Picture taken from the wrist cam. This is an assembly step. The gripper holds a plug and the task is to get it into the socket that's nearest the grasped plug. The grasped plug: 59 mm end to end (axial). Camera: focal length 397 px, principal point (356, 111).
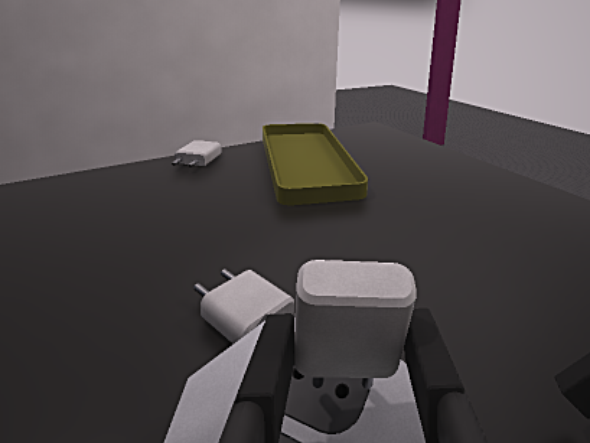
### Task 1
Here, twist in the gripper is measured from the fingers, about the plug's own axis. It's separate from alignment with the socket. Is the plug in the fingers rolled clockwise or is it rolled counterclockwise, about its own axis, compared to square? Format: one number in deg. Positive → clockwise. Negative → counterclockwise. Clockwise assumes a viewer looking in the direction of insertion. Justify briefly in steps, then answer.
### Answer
Across its tip, its midline runs from (312, 382) to (372, 383)
Square in the fingers, that would run from (312, 382) to (372, 383)
So it's rolled about 0°
=> 0
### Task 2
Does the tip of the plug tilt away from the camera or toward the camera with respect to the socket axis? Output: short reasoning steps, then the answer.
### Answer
Tip at (342, 383)
50 mm back along its center line: (354, 296)
If it were straight, that would be at (338, 288)
The difference has a component of 9.2 px toward the camera
At about 2.5 px/mm, that's 9.2 / 2.5 = 3.7 mm
Its tail end leans asin(3.7 / 50) = 4° that way, so its tip points away from the camera
=> away
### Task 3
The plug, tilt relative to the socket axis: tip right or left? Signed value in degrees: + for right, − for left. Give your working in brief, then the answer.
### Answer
Tip at (342, 383)
50 mm back along its center line: (354, 296)
If it were straight, that would be at (338, 288)
The difference has a component of 15.5 px right
At about 3.04 px/mm, that's 15.5 / 3.04 = 5.1 mm
Its tail end leans asin(5.1 / 50) = 6° that way, so its tip points left
=> -6
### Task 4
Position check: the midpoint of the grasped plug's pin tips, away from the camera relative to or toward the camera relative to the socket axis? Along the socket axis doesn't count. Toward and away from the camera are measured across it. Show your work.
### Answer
Tip at (342, 383), socket at (320, 381)
Gap along the axis ≈ 4.1 mm
Pushed straight in, it lands at (342, 389)
Its miss has a component of 11.3 px toward the camera
Scale that way ≈ 2.63 px/mm
Offset = 11.3 / 2.63 = 4.3 mm
=> toward
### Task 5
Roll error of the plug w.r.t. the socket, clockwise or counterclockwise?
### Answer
counterclockwise
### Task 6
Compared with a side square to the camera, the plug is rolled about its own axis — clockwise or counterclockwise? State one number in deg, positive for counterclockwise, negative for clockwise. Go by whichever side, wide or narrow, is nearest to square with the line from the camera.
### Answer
9
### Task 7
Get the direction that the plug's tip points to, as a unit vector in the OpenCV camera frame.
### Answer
[-0.10, 0.88, 0.46]
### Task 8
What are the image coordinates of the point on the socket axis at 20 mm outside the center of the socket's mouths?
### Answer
(317, 347)
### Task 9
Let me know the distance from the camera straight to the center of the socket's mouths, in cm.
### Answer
19.1 cm
